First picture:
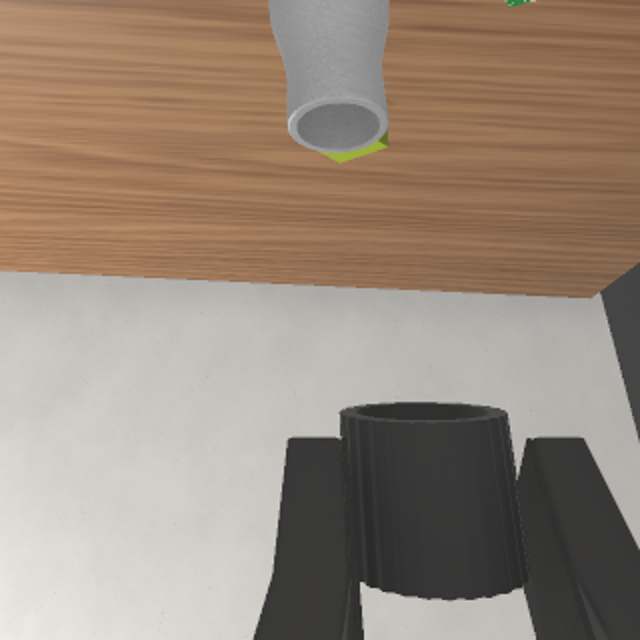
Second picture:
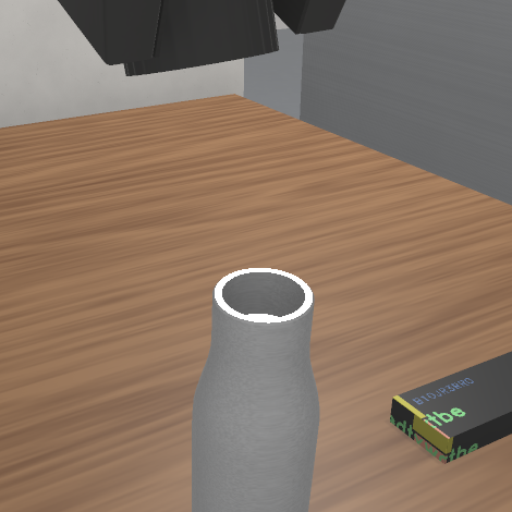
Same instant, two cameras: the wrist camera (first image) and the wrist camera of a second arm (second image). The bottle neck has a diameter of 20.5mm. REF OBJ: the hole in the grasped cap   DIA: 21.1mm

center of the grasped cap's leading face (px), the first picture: (422, 411)
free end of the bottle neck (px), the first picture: (338, 127)
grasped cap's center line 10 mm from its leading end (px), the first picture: (429, 492)
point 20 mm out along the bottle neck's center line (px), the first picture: (346, 225)
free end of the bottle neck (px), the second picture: (263, 294)
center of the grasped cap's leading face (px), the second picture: (202, 63)
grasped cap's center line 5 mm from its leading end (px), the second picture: (197, 32)
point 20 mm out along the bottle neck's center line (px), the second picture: (269, 204)
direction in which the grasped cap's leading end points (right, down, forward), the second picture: [0.16, 0.94, 0.31]
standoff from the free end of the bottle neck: 46.1 mm
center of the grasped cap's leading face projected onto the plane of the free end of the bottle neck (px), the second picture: (199, 291)
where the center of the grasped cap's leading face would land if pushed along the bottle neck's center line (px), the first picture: (386, 146)
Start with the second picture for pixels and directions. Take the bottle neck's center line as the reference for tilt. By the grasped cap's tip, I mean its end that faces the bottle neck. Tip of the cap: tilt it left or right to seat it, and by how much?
Left by 11°
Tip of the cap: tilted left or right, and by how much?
Right by 11°
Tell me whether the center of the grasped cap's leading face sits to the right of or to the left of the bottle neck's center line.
left
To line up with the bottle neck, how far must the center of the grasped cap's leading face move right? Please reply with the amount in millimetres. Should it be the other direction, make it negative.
+12.8
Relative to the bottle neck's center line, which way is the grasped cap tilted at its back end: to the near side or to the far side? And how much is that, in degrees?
far side, 16°
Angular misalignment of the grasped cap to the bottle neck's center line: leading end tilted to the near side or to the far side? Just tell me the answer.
near side
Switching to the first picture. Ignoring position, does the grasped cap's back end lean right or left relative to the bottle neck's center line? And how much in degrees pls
left, 2°
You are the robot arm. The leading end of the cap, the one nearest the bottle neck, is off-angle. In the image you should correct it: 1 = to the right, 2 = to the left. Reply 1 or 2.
2
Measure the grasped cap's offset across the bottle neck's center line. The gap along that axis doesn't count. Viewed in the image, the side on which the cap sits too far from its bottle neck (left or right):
Right
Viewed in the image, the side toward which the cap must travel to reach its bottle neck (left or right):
Left
